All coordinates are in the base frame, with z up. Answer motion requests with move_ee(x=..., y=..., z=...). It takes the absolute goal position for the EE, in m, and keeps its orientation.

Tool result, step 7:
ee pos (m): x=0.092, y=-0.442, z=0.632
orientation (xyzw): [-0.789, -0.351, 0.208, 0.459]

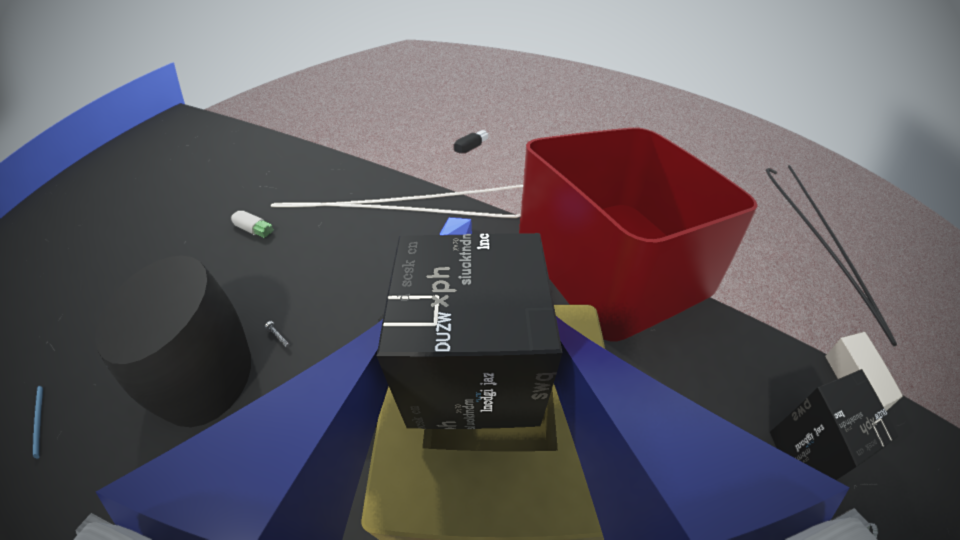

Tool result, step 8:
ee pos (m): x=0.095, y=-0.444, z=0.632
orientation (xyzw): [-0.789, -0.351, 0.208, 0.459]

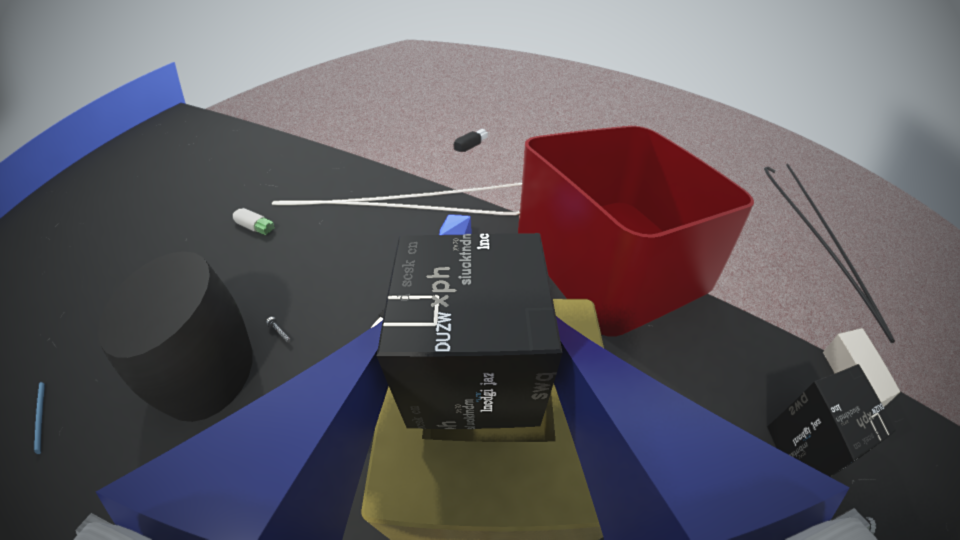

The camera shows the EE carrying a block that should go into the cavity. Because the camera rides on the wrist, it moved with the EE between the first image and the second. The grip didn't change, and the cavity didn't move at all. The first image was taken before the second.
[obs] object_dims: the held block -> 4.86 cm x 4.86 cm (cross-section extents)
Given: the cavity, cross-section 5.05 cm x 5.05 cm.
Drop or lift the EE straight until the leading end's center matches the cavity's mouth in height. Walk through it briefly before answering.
Now at x=0.095, y=-0.444, z=0.632
Move by x=0.000, y=0.000, z=-0.008
x: 0.095 + 0.000 = 0.095
y: -0.444 + 0.000 = -0.444
z: 0.632 - 0.008 = 0.624
Final answer: move_ee(x=0.095, y=-0.444, z=0.624)
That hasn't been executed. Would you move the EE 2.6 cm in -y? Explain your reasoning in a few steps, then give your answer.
Now at x=0.095, y=-0.444, z=0.632
Move by x=0.000, y=-0.026, z=0.000
x: 0.095 + 0.000 = 0.095
y: -0.444 - 0.026 = -0.470
z: 0.632 + 0.000 = 0.632
Final answer: move_ee(x=0.095, y=-0.470, z=0.632)
